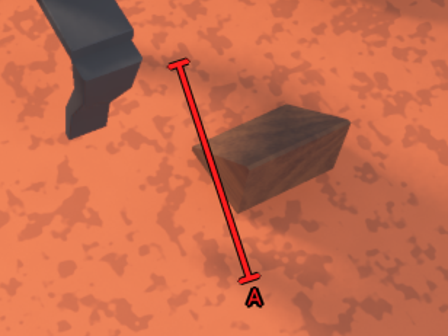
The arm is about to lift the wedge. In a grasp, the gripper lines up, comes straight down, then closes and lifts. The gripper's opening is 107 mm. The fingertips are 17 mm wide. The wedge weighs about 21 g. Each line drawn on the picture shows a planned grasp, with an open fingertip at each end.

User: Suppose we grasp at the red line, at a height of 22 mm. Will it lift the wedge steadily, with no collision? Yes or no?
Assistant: No
